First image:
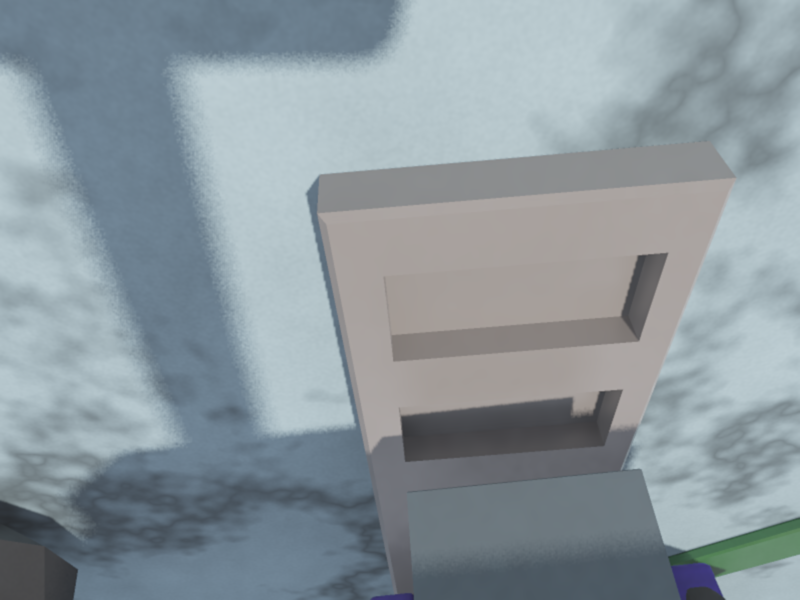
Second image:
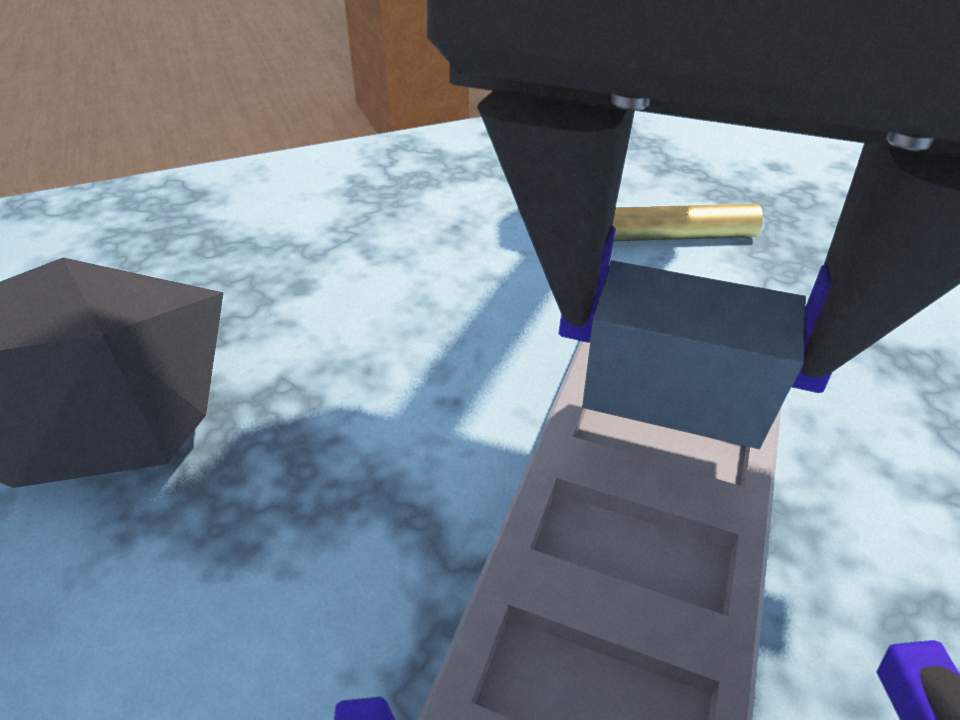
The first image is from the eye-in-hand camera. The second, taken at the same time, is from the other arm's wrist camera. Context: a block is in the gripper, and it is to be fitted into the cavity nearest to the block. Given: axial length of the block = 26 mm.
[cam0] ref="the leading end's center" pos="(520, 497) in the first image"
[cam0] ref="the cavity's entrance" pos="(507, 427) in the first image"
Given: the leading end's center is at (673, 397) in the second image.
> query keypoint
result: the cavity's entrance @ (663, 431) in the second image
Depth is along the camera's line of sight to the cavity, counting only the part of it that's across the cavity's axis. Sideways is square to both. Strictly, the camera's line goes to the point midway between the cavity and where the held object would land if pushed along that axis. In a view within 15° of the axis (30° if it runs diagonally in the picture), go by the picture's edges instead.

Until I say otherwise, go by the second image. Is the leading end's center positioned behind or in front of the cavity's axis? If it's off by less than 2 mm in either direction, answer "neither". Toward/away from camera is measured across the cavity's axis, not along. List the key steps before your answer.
The second image: leading end at (673, 397), cavity at (663, 431)
The first image: leading end at (520, 497), cavity at (507, 427)
Let g be the gap along the axis, d the offset away from the second image's camera, and s the offset to the right in the second image
s ≈ 0.1 mm
In the second image it looks 7.3 mm out along the axis: 0.69 g + 0.73 d = 7.3
In the first image it looks 10.9 mm out along the axis: 0.86 g - 0.51 d + 0.09 s = 10.9
Solving: g = 11.9 mm, d = -1.3 mm
=> neither
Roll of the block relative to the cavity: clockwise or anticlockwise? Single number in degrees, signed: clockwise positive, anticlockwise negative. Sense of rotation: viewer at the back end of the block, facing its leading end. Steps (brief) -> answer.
Across its leading end, its midline runs from (590, 378) to (762, 417)
Matched to the cavity, that would run from (591, 375) to (761, 420)
So it's rolled about 3° anticlockwise
=> -3
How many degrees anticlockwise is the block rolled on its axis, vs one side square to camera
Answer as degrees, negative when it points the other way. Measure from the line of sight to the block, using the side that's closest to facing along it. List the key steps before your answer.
Across its leading end, its midline runs from (590, 378) to (762, 417)
Square to the camera, that would run from (591, 373) to (761, 422)
So it's rolled about 5° anticlockwise
=> 5
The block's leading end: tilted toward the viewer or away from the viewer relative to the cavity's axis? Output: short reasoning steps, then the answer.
If it were straight, the block would be seen about 46° from end-on
It's seen about 38° from end-on
Its back end leans 46 - 38 = 8° toward the viewer, so its leading end points away from the viewer
=> away
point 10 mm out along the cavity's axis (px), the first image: (518, 482)
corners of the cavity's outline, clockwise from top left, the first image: (398, 407), (623, 389), (604, 446), (404, 462)
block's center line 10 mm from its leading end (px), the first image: (532, 563)
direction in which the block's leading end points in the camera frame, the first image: [-0.06, -0.81, 0.59]
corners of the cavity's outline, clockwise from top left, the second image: (593, 383), (753, 426), (745, 486), (572, 436)
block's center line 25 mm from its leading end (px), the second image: (698, 312)
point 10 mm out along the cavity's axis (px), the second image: (672, 399)
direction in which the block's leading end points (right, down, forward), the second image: [0.04, 0.64, 0.77]
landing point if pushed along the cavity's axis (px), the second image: (662, 435)
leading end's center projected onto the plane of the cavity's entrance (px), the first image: (507, 431)
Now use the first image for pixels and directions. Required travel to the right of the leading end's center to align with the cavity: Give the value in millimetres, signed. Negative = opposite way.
0.2
